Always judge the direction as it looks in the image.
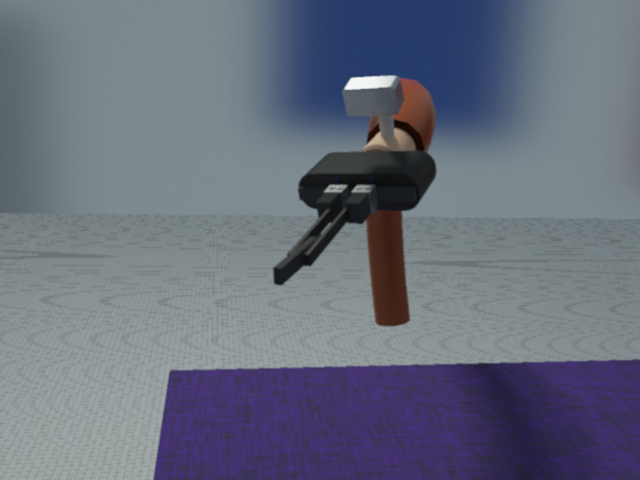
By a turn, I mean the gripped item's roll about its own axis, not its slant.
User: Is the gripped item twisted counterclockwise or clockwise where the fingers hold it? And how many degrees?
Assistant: Clockwise, 7 degrees
